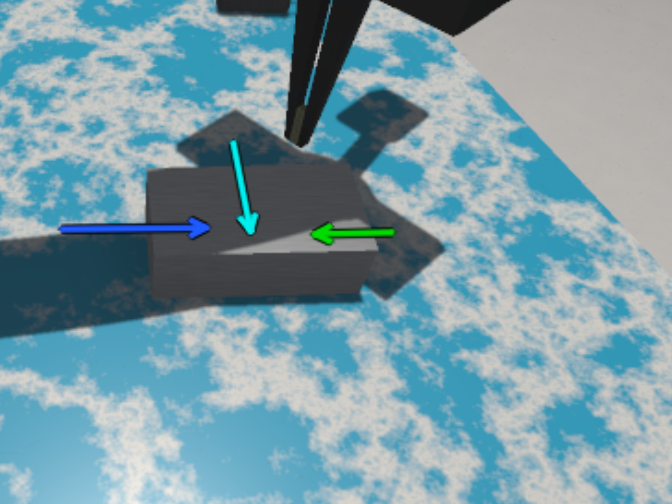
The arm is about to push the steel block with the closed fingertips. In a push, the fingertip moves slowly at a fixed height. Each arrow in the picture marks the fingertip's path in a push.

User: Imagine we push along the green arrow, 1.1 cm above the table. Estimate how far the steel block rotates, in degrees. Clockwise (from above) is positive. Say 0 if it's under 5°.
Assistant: 0
